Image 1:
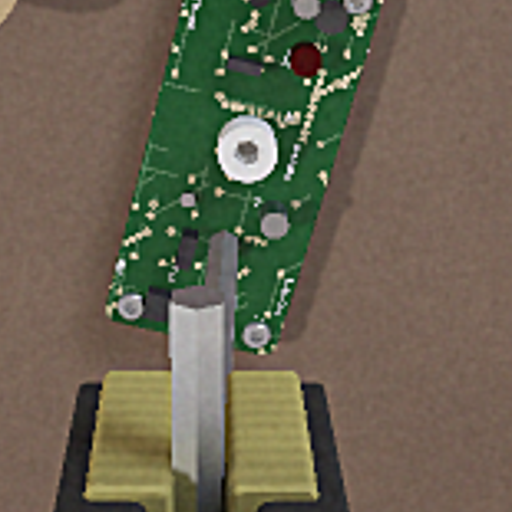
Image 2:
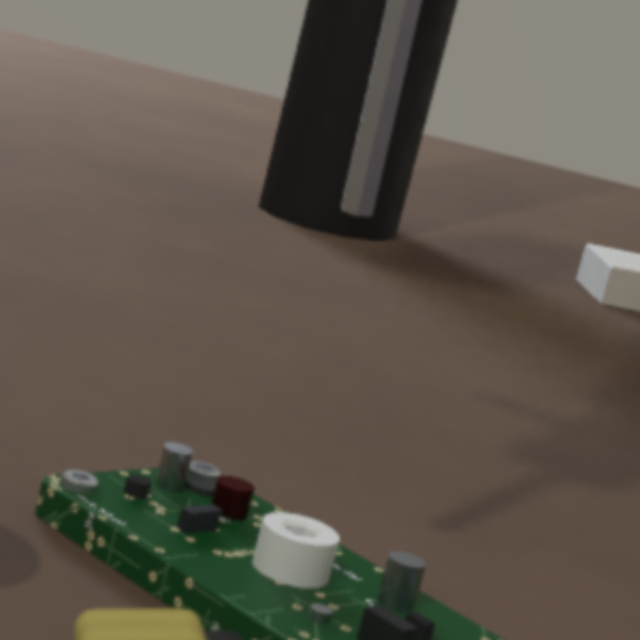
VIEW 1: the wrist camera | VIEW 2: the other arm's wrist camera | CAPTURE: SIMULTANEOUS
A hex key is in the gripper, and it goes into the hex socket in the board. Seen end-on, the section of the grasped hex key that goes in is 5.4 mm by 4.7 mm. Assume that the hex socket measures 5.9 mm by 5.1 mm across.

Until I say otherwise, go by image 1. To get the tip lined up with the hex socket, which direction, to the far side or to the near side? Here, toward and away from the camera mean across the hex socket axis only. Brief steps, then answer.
Image 1: tip at (224, 244), hex socket at (247, 154)
Image 2: tip at (356, 213), hex socket at (301, 528)
Let g be the gap along the axis, d the offset away from image 1's camera, and s the offset to the right in image 1
s ≈ -5.4 mm
In image 1 it looks 14.6 mm out along the axis: 0.32 g + 0.95 d + 0.03 s = 14.6
In image 2 it looks 48.6 mm out along the axis: 0.94 g - 0.12 d + 0.31 s = 48.6
Solving: g = 53.2 mm, d = -2.4 mm
Final answer: Far side

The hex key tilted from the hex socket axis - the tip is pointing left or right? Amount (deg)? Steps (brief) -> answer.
Tip at (224, 244)
50 mm back along its center line: (212, 392)
If it were straight, that would be at (228, 395)
The difference has a component of 16.0 px left
At about 7.86 px/mm, that's 16.0 / 7.86 = 2.0 mm
Its tail end leans asin(2.0 / 50) = 2° that way, so its tip points right
Final answer: 2 degrees right

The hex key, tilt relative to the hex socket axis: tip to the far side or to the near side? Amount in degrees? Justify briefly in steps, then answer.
If it were straight, the hex key would be seen about 23° from end-on
It's seen about 22° from end-on
Its tail end leans 23 - 22 = 1° to the near side, so its tip points to the far side
Final answer: 1 degree to the far side

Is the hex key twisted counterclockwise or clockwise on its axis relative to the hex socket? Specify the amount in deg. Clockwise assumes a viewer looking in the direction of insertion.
Unclear from this view: probably between 9 degrees clockwise and 21 degrees counterclockwise. I'd look again from closer, or from another side.
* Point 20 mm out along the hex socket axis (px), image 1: (250, 186)
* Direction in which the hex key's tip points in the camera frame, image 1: [0.05, -0.32, 0.95]
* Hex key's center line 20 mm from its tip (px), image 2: (385, 85)
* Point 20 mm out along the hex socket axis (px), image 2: (331, 413)
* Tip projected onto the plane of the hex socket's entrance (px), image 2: (274, 530)
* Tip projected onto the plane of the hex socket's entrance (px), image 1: (221, 146)
